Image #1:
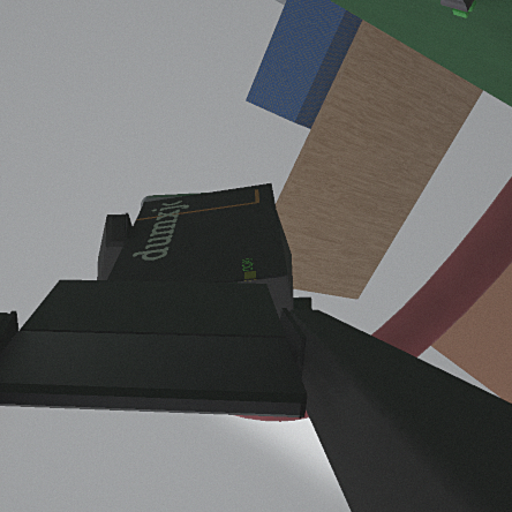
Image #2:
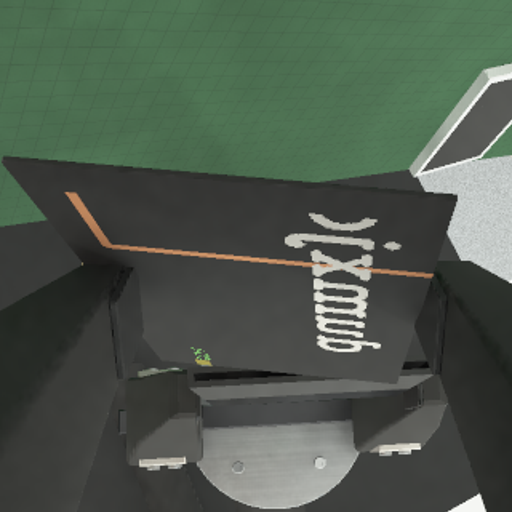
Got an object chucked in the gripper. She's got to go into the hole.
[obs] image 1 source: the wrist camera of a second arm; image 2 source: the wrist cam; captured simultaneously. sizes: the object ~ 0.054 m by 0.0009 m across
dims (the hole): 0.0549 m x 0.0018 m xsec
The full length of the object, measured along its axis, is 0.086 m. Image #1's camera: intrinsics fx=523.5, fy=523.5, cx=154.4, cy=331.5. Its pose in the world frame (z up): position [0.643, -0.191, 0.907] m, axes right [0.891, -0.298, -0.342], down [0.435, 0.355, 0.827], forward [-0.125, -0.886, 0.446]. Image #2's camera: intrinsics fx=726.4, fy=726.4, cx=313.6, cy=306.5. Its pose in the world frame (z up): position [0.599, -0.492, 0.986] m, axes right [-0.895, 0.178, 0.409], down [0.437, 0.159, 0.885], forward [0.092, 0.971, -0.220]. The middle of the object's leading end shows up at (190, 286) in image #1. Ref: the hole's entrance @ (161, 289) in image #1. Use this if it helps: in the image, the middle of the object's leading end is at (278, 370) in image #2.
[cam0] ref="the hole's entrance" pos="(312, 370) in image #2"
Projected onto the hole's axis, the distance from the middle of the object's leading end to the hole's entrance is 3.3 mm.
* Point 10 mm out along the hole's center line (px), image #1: (163, 278)
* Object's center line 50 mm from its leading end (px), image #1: (201, 223)
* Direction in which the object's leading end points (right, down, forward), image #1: [-0.14, 0.53, -0.84]
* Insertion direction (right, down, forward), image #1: [-0.08, 0.40, -0.91]
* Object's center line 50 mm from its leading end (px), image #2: (256, 290)
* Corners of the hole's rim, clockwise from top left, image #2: (196, 373), (426, 360), (427, 368), (196, 381)
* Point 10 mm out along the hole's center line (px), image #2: (314, 365)
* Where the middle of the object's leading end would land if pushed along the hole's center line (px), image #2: (278, 372)
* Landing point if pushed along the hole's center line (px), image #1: (190, 289)
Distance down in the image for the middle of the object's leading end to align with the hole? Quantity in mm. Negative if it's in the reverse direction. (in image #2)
-0.4
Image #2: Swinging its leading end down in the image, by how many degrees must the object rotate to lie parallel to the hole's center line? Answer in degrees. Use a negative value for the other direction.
-8
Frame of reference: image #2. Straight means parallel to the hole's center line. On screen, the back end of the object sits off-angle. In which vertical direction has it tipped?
Up
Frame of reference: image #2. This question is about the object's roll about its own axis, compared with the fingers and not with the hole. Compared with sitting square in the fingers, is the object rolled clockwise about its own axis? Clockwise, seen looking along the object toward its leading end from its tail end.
Yes
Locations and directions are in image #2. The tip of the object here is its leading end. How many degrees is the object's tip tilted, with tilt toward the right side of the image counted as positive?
4°
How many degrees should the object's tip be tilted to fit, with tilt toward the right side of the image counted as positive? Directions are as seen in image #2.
-4°
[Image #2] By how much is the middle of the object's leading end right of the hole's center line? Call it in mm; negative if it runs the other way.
-8.0
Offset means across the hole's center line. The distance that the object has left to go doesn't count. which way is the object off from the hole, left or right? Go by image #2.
left
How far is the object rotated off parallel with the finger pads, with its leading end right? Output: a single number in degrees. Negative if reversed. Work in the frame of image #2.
+4
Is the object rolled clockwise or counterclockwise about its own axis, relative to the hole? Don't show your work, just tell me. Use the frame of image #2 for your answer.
Clockwise
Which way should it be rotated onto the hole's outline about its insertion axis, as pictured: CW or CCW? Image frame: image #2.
CCW
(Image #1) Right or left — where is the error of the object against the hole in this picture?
Right
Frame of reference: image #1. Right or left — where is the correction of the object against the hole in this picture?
Left
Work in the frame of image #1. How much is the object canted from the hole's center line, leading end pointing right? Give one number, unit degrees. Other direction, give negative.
-2
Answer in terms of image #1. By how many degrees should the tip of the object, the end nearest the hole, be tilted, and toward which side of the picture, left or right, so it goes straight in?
2° to the right
